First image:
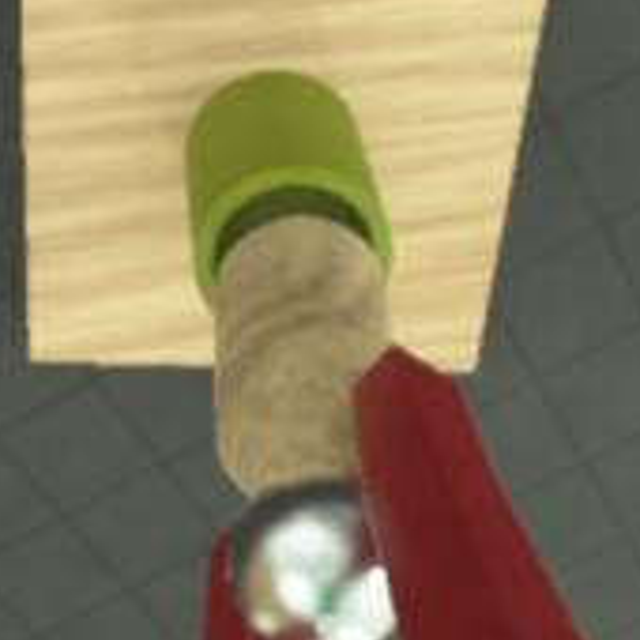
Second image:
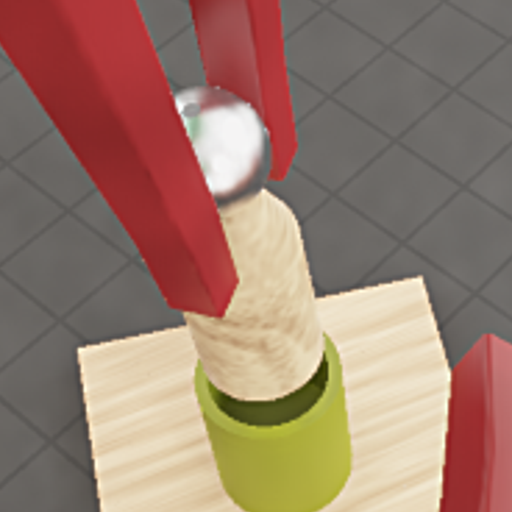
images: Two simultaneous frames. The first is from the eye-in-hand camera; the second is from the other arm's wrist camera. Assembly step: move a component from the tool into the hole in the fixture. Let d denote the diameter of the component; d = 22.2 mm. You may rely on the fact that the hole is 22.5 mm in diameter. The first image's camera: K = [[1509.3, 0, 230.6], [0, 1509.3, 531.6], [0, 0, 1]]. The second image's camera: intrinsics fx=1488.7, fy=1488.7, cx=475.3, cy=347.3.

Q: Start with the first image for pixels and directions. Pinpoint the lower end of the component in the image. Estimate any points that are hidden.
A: [299, 292]
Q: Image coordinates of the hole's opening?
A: [293, 260]
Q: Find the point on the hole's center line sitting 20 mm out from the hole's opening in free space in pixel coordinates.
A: [308, 336]
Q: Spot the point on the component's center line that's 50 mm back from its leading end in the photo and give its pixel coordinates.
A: [321, 528]
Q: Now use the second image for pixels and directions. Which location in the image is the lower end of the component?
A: [262, 348]
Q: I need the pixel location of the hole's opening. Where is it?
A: [268, 374]
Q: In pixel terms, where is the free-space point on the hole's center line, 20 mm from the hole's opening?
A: [255, 313]
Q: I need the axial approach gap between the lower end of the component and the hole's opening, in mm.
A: 9 mm
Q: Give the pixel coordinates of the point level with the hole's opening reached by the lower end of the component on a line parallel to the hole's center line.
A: [268, 374]
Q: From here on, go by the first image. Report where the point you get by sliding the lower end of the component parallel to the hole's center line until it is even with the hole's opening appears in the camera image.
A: [293, 260]
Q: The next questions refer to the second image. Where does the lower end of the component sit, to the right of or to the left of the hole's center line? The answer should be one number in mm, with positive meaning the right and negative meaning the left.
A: 0
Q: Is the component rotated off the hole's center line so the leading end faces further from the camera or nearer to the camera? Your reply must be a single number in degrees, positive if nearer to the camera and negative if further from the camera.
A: -1
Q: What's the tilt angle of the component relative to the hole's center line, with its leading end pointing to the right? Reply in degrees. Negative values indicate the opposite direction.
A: 3
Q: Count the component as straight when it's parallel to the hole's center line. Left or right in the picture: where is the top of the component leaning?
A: Left
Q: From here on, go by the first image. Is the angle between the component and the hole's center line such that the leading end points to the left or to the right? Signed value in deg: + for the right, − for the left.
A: 3
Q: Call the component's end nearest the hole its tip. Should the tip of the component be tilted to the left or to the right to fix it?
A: The tip should be tilted to the left.
